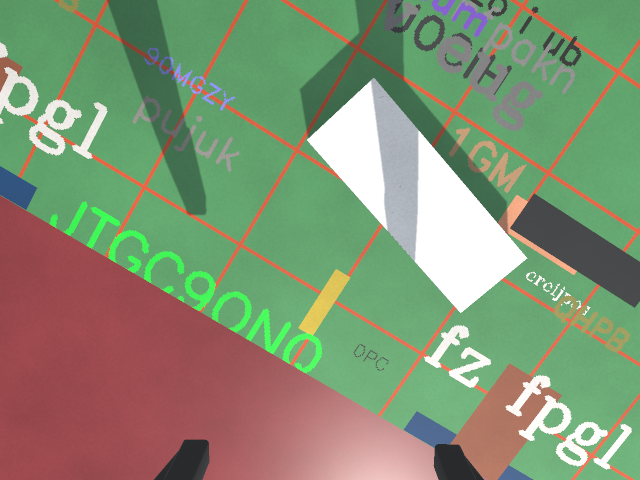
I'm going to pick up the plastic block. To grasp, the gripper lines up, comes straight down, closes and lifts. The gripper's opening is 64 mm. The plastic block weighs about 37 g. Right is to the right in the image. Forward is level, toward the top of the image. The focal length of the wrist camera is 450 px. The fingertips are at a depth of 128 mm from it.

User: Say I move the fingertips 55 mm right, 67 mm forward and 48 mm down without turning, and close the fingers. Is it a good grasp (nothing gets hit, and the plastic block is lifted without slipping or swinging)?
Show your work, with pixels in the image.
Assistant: Open fingertips: (384, 202) and (560, 204)
Their height above the table: 9 mm
Way in: a finger hits the plastic block at (384, 213).
Answer: No
